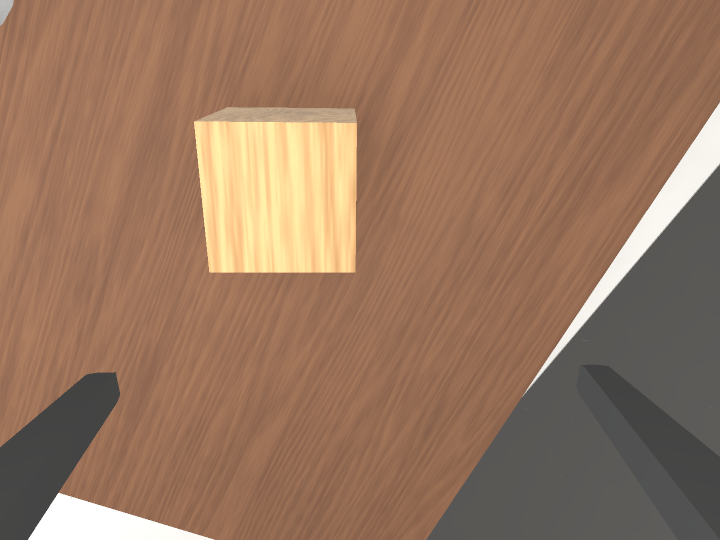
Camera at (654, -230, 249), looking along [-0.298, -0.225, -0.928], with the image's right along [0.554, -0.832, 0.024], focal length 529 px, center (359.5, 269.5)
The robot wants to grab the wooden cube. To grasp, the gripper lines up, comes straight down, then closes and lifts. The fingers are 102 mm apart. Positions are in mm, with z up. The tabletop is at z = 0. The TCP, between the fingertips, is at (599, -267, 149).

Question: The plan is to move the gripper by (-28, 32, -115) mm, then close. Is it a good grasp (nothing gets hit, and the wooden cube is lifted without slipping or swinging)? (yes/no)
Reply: yes
